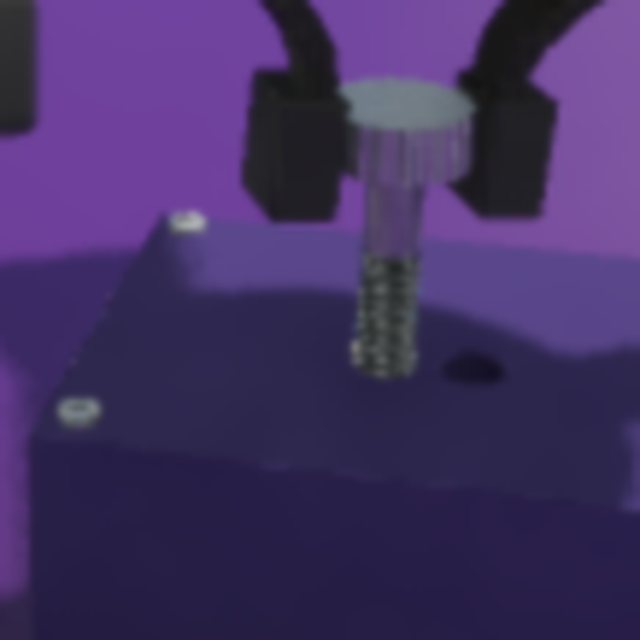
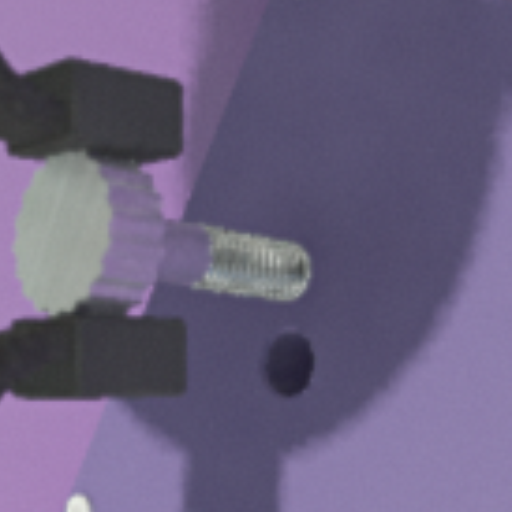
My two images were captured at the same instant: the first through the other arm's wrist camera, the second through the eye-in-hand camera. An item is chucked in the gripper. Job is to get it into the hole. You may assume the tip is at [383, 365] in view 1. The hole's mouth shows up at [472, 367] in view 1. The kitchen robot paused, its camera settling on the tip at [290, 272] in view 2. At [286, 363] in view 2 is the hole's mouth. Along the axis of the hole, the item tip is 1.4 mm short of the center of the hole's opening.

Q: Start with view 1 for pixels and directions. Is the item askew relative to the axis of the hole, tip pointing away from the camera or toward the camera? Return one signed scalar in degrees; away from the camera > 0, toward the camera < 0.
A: 0

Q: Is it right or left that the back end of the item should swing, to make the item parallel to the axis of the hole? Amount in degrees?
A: left, 1°

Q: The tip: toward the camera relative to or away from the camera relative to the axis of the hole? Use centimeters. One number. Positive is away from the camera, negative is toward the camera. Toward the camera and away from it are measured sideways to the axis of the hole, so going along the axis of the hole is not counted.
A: -0.38

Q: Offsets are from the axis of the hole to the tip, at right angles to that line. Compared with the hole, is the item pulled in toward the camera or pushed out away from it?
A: Pulled in
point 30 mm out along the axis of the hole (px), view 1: [482, 161]
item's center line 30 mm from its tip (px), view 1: [396, 159]
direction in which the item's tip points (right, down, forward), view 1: [-0.01, 0.94, 0.33]
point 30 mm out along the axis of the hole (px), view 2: [114, 341]
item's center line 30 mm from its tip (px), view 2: [114, 241]
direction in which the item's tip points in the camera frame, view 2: [0.73, 0.07, 0.68]
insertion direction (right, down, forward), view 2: [0.72, 0.09, 0.69]
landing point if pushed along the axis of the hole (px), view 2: [297, 273]
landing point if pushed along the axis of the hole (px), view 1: [383, 374]

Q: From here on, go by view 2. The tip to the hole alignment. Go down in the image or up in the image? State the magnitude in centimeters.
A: down, 1.24 cm
